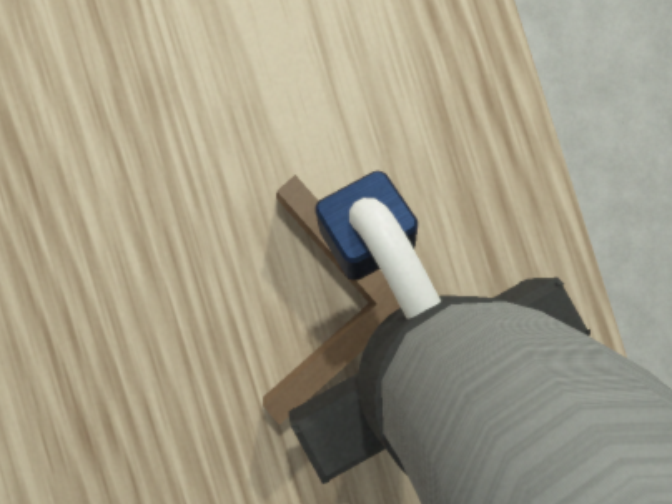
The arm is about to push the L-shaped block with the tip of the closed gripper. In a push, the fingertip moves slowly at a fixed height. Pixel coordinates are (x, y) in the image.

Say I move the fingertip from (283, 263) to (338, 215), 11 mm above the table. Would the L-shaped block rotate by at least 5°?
Yes
